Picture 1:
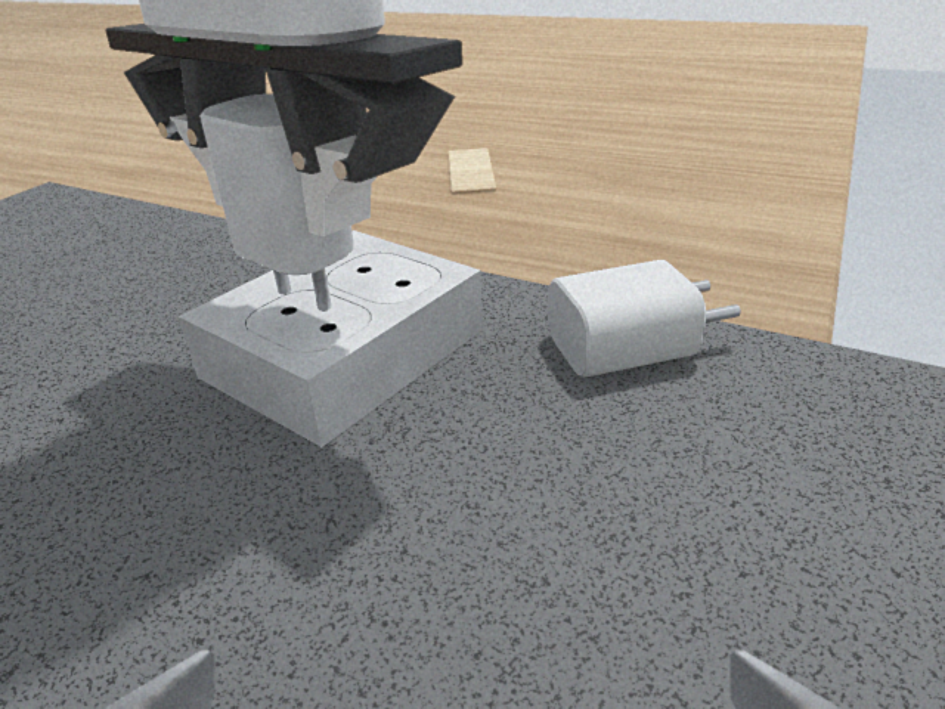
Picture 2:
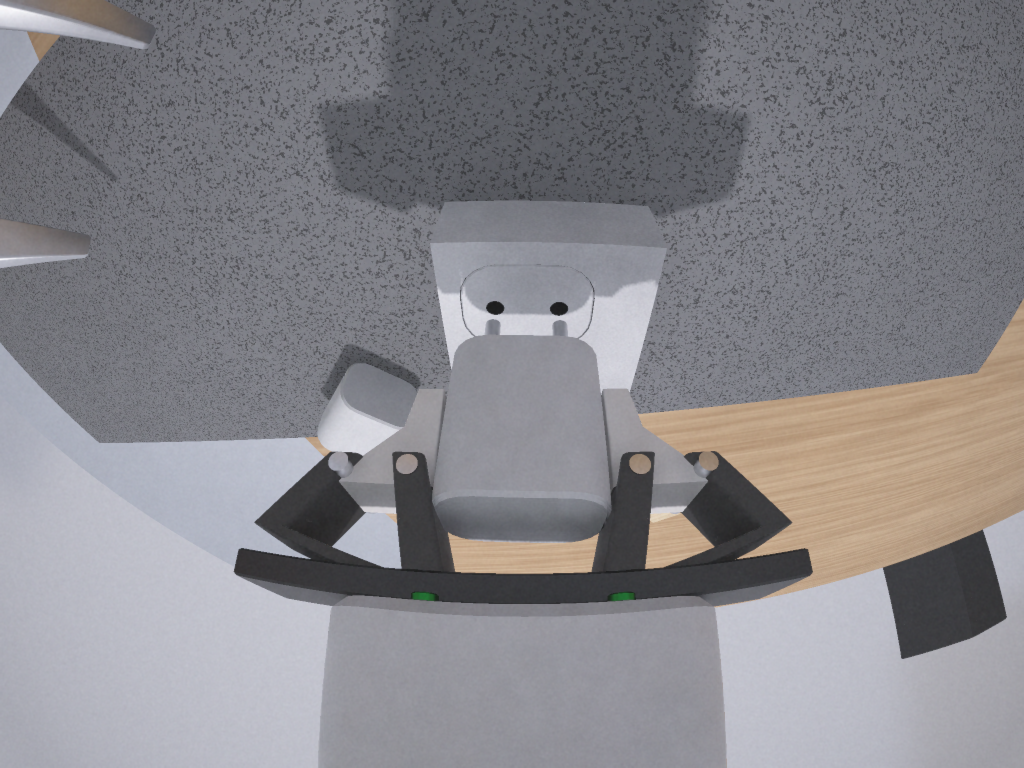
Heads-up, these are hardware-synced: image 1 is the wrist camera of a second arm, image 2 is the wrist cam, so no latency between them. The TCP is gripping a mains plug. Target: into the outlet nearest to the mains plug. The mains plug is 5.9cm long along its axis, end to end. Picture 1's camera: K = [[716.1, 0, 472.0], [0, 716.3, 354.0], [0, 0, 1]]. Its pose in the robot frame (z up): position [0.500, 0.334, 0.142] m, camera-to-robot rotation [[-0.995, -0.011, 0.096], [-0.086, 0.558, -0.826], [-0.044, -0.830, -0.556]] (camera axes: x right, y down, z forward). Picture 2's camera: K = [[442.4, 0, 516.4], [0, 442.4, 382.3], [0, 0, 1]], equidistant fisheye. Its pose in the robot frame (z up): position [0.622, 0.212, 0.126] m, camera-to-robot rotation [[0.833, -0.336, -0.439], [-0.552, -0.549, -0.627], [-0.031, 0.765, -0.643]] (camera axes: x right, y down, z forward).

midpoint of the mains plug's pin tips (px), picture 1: (304, 300)
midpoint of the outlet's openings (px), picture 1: (308, 319)
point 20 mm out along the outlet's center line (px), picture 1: (297, 263)
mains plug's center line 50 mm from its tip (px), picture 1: (273, 143)
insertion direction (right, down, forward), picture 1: [0.04, 0.83, 0.56]
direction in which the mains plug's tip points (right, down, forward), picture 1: [0.04, 0.83, 0.56]
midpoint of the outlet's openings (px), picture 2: (527, 308)
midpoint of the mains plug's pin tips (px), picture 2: (526, 324)
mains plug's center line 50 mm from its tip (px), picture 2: (522, 482)
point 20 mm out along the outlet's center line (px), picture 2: (526, 357)
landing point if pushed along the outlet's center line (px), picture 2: (526, 308)
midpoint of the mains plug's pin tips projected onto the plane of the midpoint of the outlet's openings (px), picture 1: (308, 319)

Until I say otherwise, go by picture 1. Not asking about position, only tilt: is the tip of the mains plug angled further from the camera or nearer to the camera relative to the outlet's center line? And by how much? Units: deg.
0°

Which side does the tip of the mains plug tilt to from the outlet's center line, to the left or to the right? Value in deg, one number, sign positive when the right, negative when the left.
0
